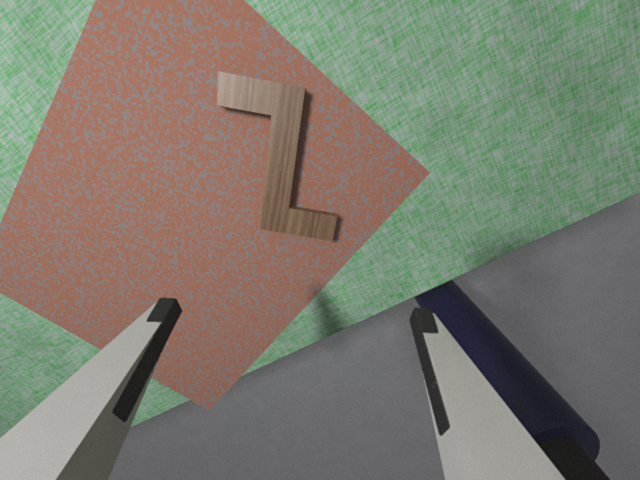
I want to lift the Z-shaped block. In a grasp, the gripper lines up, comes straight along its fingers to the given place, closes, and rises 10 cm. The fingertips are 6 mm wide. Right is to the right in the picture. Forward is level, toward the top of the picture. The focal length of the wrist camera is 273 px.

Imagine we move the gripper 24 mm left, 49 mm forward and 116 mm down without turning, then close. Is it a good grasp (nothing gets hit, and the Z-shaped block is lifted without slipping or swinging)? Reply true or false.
true

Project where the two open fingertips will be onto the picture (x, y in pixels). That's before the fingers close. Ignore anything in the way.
(214, 163) and (339, 167)
